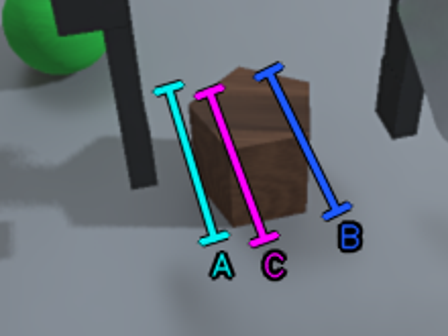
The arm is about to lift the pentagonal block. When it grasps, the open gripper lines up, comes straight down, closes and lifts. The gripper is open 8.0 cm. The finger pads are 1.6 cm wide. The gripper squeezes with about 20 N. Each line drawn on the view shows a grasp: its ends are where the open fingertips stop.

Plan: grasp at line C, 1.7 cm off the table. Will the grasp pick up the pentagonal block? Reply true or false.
true
